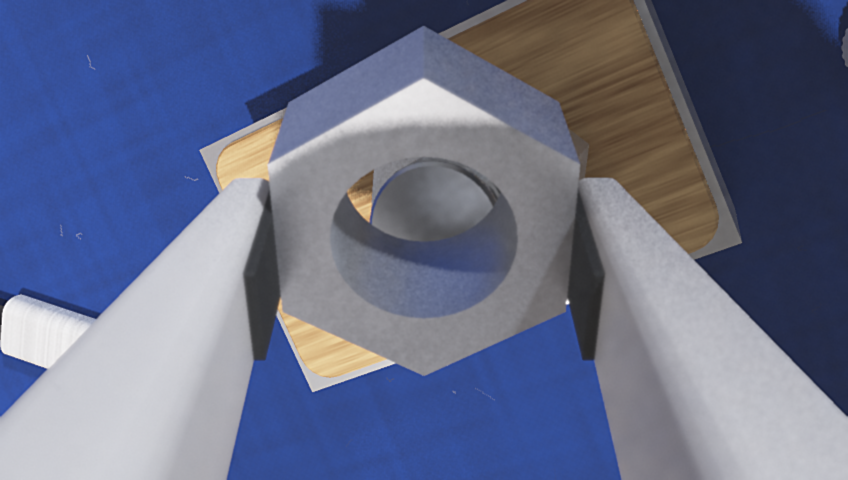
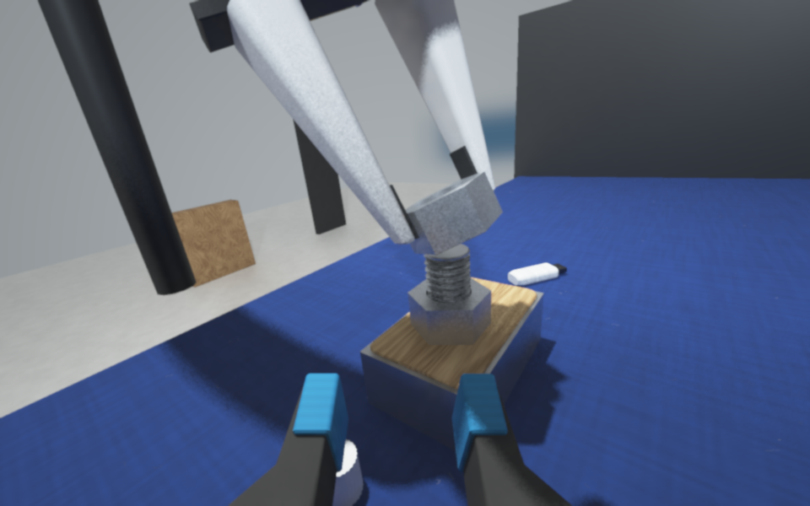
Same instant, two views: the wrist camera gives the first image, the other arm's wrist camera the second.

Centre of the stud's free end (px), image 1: (434, 231)
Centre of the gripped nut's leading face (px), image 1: (423, 171)
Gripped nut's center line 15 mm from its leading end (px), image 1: (423, 221)
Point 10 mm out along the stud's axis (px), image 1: (416, 245)
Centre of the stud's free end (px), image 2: (446, 249)
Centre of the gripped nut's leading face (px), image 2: (457, 234)
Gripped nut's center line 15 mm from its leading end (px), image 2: (443, 205)
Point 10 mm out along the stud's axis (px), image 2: (445, 231)
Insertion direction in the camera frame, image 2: [0.10, 0.93, 0.36]
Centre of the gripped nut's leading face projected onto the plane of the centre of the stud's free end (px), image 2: (458, 257)
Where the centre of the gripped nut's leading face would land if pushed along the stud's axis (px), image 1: (444, 159)
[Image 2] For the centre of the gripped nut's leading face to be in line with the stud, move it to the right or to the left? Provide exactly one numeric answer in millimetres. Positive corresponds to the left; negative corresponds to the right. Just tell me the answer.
+5.6
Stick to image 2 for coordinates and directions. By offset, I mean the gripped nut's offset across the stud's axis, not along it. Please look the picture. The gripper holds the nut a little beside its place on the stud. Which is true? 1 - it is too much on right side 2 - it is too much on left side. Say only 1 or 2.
1
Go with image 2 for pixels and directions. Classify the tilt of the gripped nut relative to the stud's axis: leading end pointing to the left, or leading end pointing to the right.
Right
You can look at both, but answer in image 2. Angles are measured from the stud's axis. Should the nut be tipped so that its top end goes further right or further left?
right
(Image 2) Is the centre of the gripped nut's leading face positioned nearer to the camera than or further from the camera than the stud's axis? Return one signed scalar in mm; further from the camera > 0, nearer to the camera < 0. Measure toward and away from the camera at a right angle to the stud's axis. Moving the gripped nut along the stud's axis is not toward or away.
-10.7
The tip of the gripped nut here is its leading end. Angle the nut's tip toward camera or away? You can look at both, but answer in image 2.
away
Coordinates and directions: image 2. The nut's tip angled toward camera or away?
toward
